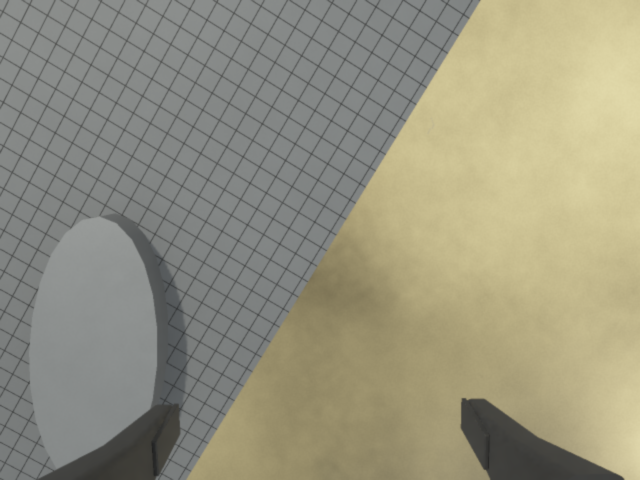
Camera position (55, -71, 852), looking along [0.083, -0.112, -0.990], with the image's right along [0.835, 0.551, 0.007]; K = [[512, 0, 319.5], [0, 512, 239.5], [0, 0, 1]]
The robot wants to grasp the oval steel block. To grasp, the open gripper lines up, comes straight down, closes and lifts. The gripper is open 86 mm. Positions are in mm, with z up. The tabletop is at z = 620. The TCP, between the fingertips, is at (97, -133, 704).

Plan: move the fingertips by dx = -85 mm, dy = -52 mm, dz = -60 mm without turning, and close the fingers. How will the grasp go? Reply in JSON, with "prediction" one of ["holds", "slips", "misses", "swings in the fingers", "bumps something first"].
{"prediction": "misses"}

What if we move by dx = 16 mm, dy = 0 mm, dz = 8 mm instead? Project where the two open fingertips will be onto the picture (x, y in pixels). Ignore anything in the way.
(219, 460) and (512, 454)

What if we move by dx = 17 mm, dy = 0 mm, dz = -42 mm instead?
(245, 388) and (465, 383)

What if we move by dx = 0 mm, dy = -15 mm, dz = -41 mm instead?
(186, 399) and (408, 394)

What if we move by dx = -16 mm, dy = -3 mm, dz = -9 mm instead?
(140, 387) and (408, 381)

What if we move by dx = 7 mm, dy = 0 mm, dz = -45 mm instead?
(225, 372) and (443, 367)

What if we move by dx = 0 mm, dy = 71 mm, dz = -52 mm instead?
(309, 210) and (529, 206)

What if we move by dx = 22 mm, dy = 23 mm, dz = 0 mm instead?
(280, 396) and (562, 391)
